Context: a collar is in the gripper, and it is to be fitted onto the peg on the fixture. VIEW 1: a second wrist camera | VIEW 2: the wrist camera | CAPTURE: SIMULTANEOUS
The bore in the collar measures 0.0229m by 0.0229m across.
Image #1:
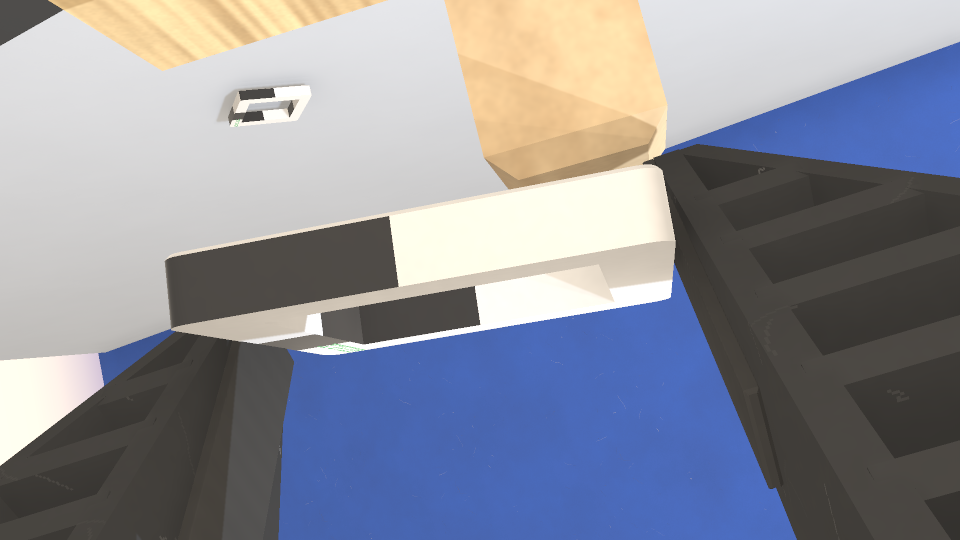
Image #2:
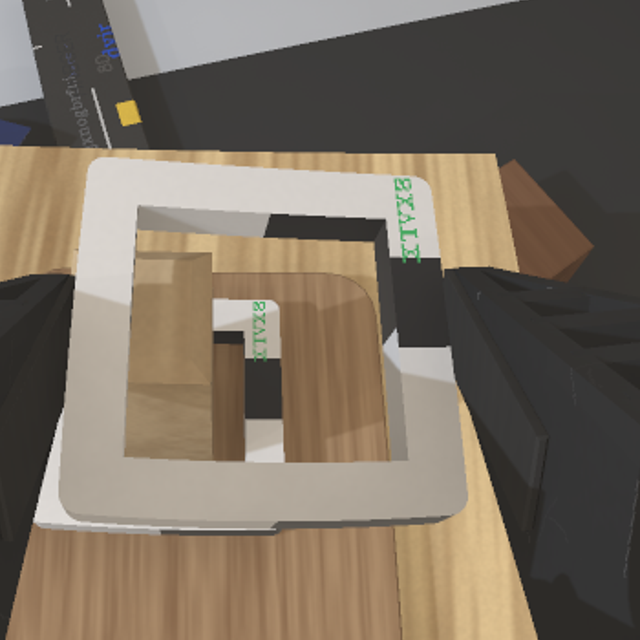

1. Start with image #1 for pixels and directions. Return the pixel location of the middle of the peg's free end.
[587, 175]

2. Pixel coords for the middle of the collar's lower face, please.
[452, 251]

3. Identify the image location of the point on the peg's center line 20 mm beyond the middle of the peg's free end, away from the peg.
[650, 411]

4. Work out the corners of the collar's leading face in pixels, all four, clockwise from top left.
[154, 255], [661, 159], [661, 247], [324, 307]

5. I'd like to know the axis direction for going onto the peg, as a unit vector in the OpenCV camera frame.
[-0.24, -0.96, 0.15]

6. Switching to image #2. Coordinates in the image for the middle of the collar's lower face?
[258, 349]

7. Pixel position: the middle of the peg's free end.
[136, 306]

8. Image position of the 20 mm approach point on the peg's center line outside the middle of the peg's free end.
[116, 197]

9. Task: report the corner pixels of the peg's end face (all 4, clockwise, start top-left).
[88, 257], [191, 260], [189, 357], [79, 353]

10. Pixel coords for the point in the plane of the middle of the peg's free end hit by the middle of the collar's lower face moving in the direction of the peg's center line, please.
[256, 366]

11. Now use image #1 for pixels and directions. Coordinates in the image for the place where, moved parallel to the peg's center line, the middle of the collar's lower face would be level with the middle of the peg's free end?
[439, 199]

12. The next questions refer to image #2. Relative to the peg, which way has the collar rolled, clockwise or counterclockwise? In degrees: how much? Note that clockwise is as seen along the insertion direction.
0°

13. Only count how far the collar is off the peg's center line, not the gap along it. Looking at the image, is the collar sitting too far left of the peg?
No

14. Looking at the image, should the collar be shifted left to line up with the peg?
Yes

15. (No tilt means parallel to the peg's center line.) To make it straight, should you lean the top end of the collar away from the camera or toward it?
away

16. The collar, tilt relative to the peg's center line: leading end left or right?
Left

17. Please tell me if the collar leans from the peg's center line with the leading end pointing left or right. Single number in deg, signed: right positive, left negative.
-5

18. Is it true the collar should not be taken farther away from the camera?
No

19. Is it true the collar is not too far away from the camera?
Yes

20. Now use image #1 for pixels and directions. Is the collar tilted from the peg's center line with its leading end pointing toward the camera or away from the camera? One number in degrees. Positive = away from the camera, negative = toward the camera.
+2

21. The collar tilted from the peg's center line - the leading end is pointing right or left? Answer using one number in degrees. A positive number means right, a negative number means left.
+5

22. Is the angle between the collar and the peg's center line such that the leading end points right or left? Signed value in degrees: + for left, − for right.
-5
